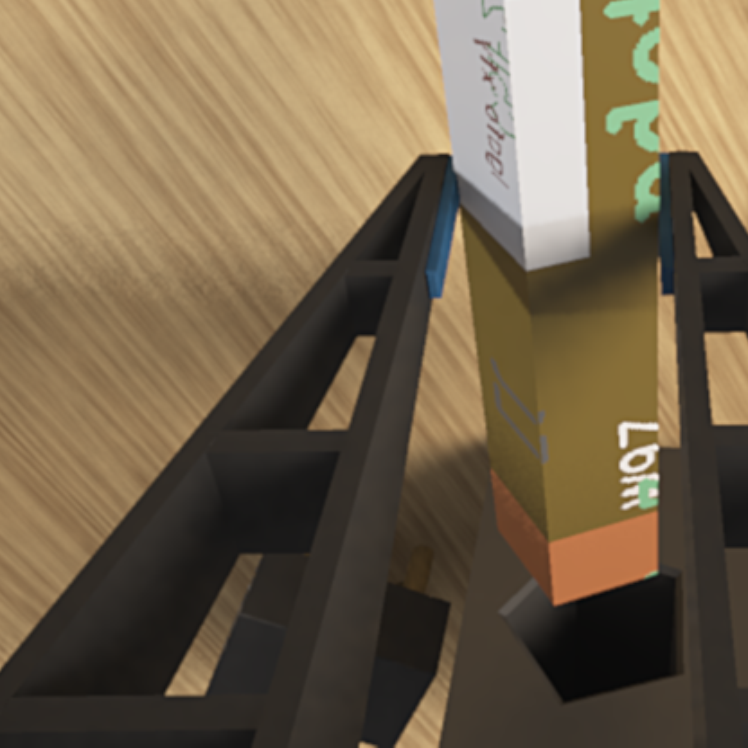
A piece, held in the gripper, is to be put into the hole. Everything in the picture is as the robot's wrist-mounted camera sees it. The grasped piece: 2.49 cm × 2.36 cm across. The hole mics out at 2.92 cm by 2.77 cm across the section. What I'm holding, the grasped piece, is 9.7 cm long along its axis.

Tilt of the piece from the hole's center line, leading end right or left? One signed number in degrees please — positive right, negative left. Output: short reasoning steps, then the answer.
Leading end at (585,528)
50 mm back along its center line: (572,280)
If it were straight, that would be at (589,251)
The difference has a component of 16.4 px left
At about 7.86 px/mm, that's 16.4 / 7.86 = 2.1 mm
Its back end leans asin(2.1 / 50) = 2° that way, so its leading end points right
Answer: 2

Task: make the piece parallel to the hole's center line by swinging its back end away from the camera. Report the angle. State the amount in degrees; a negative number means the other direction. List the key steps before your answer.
If it were straight, the piece would be seen about 42° from end-on
It's seen about 36° from end-on
Its back end leans 42 - 36 = 6° towards the camera, so its leading end points away from the camera
Answer: 6

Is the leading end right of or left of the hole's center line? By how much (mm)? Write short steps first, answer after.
Leading end at (585,528), hole at (600,616)
Gap along the axis ≈ 23.2 mm
Pushed straight in, it lands at (583,632)
Its miss has a component of 16.2 px left
Scale that way ≈ 6.25 px/mm
Offset = 16.2 / 6.25 = 2.6 mm
Answer: 2.6 mm left

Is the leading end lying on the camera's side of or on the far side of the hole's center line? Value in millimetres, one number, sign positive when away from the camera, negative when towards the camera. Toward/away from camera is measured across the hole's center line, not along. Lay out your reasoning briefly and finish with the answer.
Leading end at (585,528), hole at (600,616)
Gap along the axis ≈ 23.2 mm
Pushed straight in, it lands at (583,632)
Its miss has a component of 16.4 px towards the camera
Scale that way ≈ 5.42 px/mm
Offset = 16.4 / 5.42 = 3.0 mm
Answer: -3.0
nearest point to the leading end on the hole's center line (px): (602,512)
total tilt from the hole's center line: 7°
